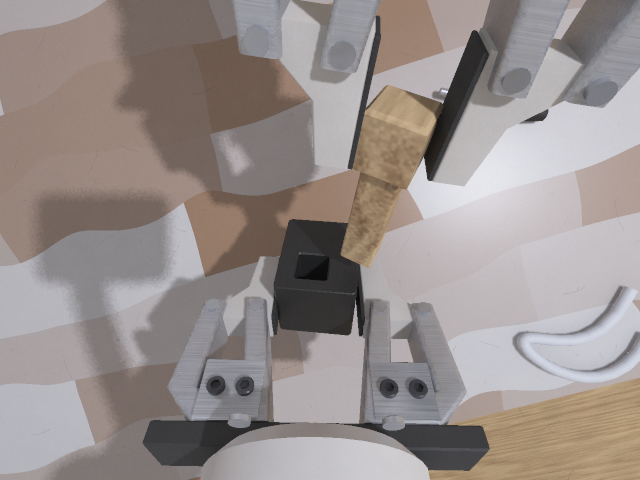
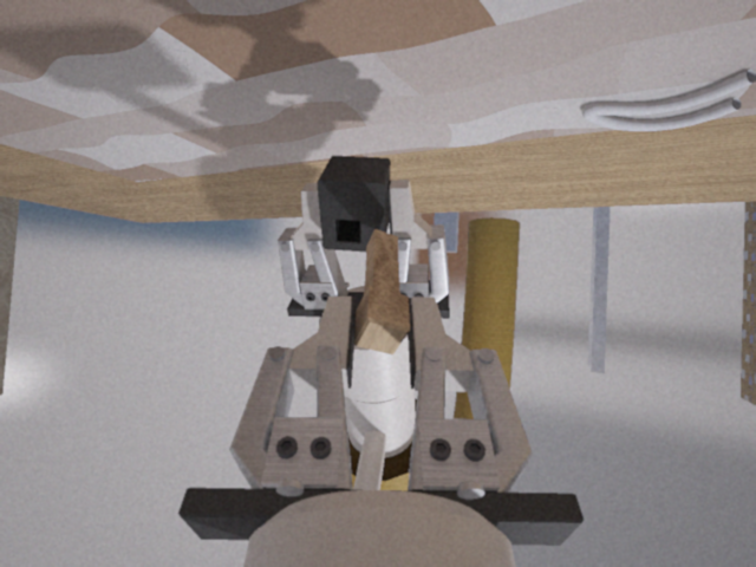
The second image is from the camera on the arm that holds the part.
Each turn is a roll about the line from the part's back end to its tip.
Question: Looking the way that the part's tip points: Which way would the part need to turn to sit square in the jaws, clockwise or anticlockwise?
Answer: Anticlockwise

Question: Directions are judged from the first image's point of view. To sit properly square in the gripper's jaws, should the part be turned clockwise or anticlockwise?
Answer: Anticlockwise

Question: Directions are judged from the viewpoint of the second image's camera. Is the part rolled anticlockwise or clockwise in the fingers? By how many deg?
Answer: 21° clockwise

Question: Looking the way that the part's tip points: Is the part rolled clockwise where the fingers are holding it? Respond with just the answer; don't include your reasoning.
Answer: Yes
